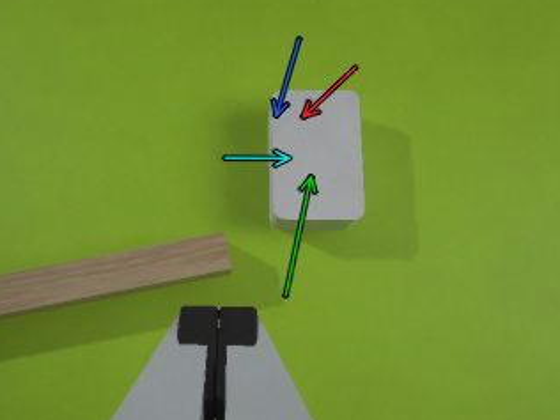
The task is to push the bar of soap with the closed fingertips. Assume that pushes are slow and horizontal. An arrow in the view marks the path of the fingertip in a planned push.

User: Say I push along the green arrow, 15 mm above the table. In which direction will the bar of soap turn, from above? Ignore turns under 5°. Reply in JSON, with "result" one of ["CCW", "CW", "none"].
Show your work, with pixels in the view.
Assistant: The push goes from (285, 295) to (310, 177).
In the view, it goes mostly up.
The center of mass is at (313, 161).
The push's line passes through the center of mass.
Pushing up, through the center of mass, slides it with almost no turn.
Answer: {"result": "none"}
